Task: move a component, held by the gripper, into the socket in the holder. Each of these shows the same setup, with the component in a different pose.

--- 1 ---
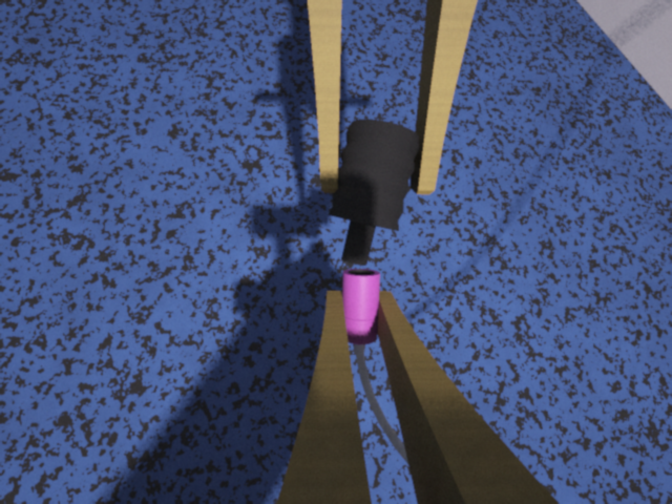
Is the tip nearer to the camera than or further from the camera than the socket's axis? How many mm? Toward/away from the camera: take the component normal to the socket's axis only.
0 mm

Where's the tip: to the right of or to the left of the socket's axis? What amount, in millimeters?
left, 3 mm

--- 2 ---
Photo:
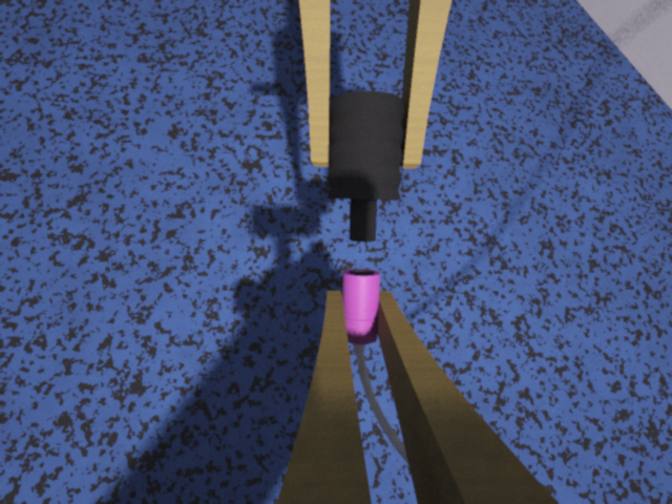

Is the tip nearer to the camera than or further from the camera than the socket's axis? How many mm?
0 mm

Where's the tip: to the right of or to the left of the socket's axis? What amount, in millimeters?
0 mm
